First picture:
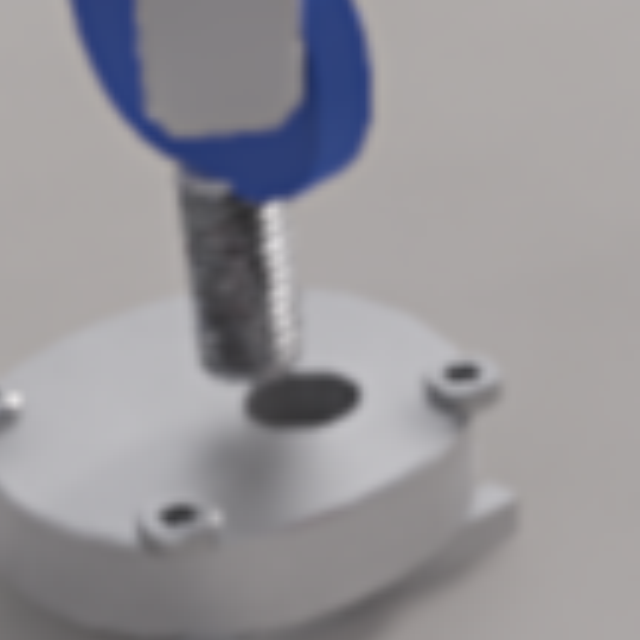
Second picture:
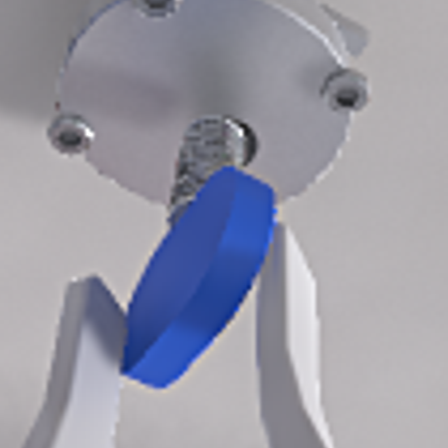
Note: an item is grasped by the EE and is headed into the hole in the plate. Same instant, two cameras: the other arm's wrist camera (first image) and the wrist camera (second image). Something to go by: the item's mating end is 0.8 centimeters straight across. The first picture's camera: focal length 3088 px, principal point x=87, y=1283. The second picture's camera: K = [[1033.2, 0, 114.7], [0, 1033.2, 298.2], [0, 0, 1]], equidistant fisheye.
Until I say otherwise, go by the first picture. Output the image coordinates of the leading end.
x=250, y=356

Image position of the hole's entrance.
x=302, y=399

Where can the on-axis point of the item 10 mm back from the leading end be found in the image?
x=237, y=231

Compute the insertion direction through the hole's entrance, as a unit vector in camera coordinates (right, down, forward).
[0.11, 0.71, 0.70]

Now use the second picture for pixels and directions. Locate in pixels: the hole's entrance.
x=223, y=144

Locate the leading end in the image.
x=214, y=140

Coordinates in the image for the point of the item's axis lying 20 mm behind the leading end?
x=196, y=251

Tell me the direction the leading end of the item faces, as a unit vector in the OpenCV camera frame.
[0.17, -0.72, 0.68]

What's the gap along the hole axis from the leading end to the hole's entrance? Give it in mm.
3.6 mm

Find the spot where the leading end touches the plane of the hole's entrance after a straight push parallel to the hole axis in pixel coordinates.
x=215, y=123

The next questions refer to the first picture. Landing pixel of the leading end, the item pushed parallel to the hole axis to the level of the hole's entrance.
x=253, y=401

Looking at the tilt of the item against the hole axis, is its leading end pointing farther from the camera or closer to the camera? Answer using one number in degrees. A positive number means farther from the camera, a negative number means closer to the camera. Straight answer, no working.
3

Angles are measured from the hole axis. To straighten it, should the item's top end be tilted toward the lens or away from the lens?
Away from the lens, 3 degrees.

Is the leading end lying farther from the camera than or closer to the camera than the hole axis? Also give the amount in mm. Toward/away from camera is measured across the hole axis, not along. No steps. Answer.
0.4 mm farther

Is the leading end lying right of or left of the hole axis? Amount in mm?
3.6 mm left

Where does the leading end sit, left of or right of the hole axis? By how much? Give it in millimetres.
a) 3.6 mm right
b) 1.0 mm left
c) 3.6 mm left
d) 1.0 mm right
c
